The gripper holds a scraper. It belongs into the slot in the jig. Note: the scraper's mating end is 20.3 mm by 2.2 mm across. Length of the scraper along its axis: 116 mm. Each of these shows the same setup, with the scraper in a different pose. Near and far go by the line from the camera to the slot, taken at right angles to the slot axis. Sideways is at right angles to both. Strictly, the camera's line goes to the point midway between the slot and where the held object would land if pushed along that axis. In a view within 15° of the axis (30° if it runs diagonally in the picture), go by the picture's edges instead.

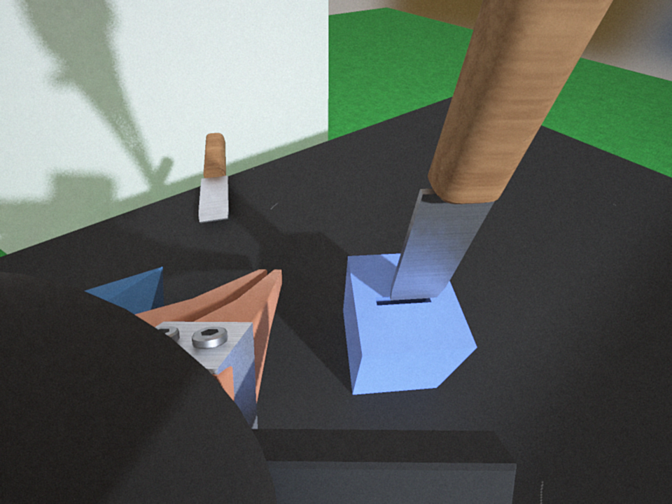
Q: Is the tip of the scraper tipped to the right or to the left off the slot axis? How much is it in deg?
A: 0°

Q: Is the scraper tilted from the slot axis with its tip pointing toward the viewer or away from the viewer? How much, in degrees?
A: 0°

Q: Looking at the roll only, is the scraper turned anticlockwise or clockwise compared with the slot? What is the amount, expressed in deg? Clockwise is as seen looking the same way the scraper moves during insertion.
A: 0°

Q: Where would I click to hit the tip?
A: (413, 297)

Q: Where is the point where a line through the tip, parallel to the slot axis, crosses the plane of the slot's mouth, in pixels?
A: (412, 299)

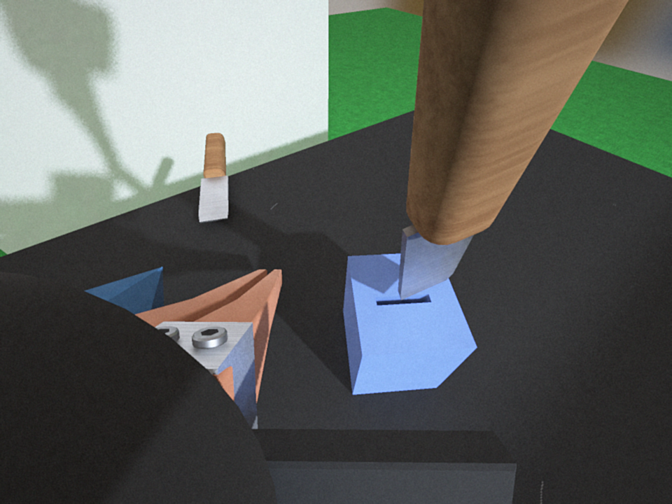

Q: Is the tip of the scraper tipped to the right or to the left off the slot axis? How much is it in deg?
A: 3° right

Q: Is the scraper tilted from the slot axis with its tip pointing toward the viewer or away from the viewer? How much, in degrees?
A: 18° away

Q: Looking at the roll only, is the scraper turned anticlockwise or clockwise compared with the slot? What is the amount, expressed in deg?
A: 16° anticlockwise

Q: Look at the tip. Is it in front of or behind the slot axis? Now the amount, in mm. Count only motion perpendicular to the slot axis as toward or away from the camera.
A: 3 mm behind

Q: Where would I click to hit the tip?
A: (423, 289)

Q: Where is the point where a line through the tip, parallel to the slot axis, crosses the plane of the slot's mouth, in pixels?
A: (418, 299)

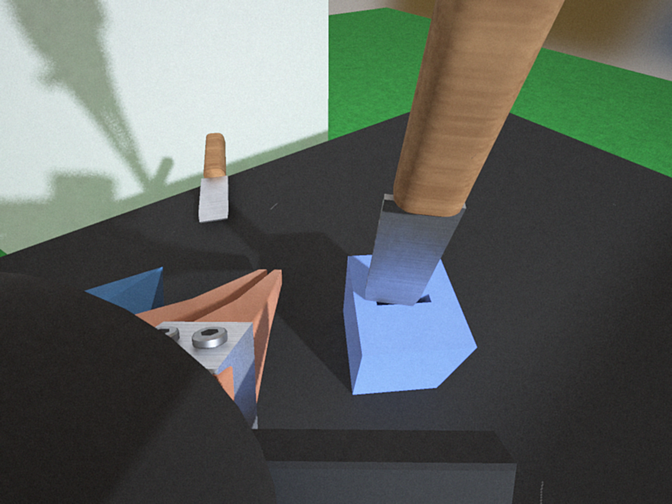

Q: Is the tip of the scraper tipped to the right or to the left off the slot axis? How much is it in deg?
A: 1° left

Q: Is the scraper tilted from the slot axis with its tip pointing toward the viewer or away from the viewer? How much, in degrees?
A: 1° away

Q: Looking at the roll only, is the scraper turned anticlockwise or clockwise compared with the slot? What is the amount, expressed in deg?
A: 12° clockwise

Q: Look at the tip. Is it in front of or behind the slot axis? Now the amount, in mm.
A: 4 mm in front

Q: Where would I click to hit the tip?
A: (389, 302)

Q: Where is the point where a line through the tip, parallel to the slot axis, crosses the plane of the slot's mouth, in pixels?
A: (389, 302)

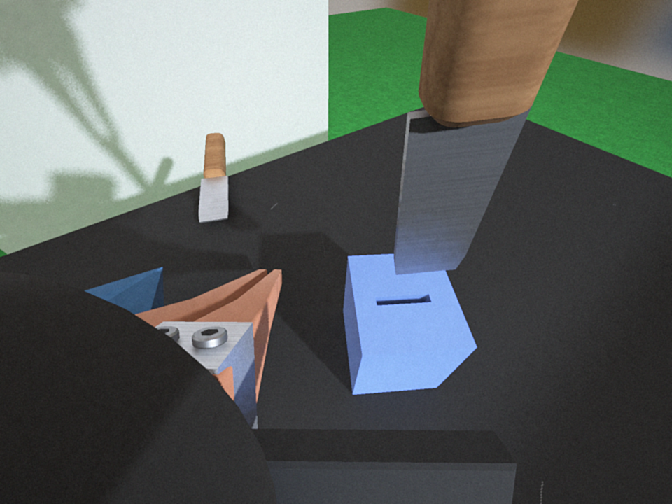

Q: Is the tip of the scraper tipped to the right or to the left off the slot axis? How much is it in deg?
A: 5° right

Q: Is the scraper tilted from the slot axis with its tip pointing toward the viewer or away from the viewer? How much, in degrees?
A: 7° away

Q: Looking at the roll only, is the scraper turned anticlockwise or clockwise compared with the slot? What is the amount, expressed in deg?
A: 2° clockwise

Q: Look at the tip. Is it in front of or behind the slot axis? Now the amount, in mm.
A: 4 mm in front

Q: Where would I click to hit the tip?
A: (425, 270)

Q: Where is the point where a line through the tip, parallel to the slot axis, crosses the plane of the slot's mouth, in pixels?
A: (407, 311)

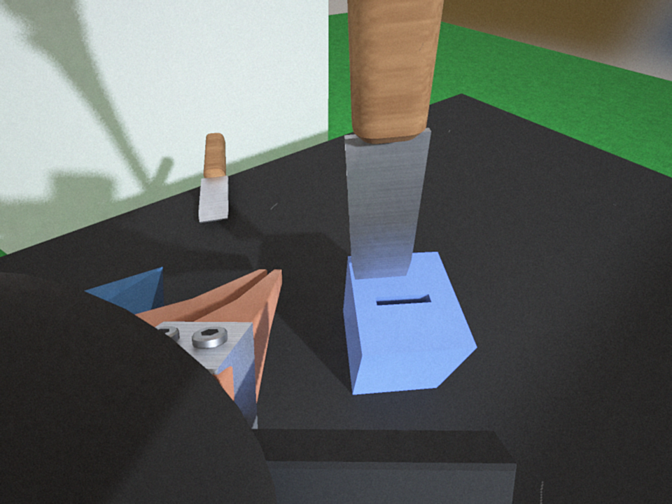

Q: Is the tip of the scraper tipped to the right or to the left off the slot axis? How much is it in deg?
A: 7° right

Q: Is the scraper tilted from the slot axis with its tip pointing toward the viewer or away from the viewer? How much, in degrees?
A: 3° toward

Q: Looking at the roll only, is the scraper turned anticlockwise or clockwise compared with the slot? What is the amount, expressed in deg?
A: 3° clockwise

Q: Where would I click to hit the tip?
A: (380, 276)

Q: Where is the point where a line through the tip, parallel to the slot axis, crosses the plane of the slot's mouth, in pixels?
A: (375, 296)

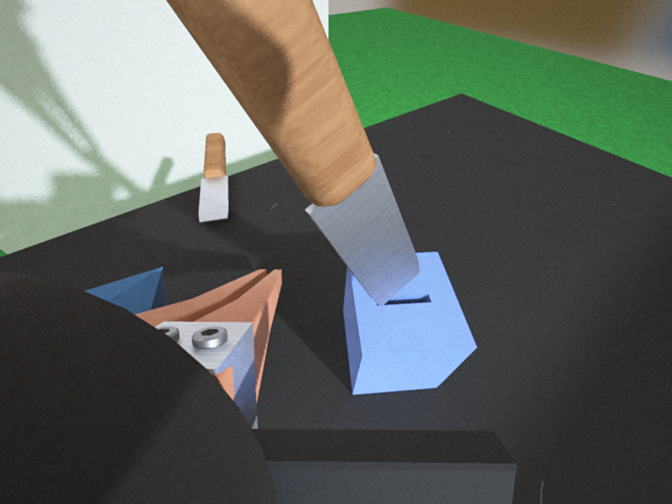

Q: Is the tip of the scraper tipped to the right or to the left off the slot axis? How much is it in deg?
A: 22° right

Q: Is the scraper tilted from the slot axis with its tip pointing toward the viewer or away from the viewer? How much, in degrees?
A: 14° away

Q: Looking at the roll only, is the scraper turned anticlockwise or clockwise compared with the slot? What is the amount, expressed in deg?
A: 29° anticlockwise

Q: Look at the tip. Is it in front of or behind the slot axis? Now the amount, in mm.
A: 5 mm in front

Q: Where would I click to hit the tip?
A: (399, 288)

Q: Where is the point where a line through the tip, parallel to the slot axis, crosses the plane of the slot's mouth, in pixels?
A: (393, 307)

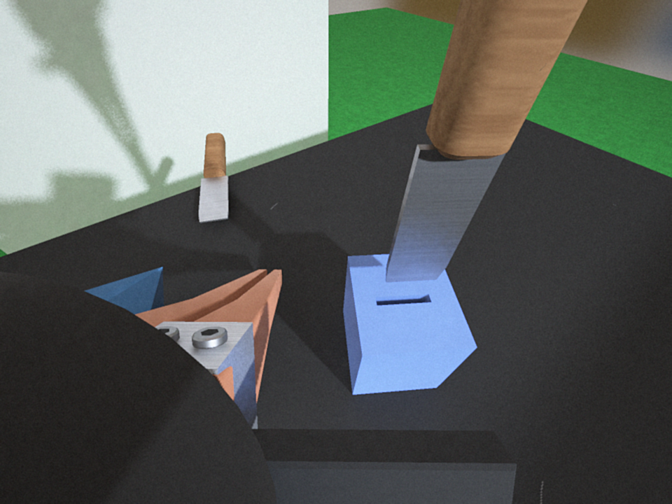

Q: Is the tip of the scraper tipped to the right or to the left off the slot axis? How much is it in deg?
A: 0°

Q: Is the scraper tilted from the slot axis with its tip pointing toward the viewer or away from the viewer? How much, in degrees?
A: 0°

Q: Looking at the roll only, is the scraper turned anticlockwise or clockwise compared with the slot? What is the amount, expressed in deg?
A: 0°

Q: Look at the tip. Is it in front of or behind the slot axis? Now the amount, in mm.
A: 0 mm

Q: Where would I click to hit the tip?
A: (411, 279)

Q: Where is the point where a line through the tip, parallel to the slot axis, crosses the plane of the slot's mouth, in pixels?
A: (403, 299)
